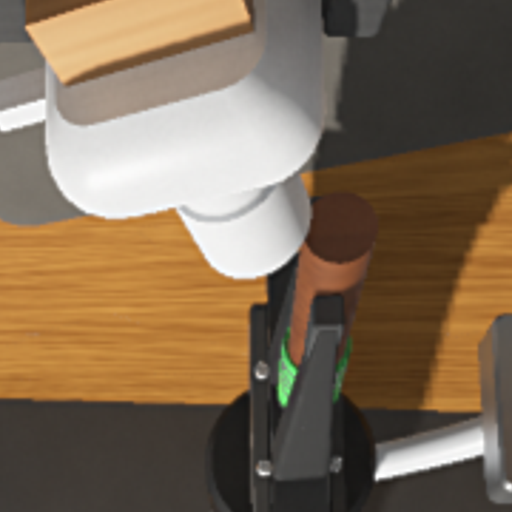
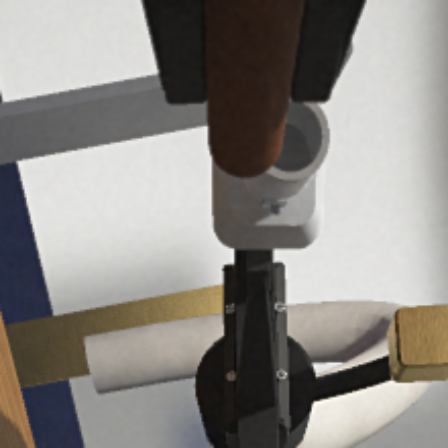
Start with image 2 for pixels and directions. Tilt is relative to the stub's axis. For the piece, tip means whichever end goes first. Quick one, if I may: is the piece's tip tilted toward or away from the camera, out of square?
Toward

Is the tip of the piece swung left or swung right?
It's swung right.

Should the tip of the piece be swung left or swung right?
It should be swung left.

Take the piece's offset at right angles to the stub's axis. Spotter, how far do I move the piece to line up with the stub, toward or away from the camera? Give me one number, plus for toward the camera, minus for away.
+19.9 mm

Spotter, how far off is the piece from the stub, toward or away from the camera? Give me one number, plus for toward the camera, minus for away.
-19.9 mm

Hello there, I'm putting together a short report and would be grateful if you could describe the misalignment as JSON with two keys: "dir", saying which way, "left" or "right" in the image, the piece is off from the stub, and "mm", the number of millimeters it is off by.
{"dir": "right", "mm": 10.2}

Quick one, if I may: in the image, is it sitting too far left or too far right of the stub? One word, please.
right

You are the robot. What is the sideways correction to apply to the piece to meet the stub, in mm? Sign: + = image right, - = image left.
-10.2 mm
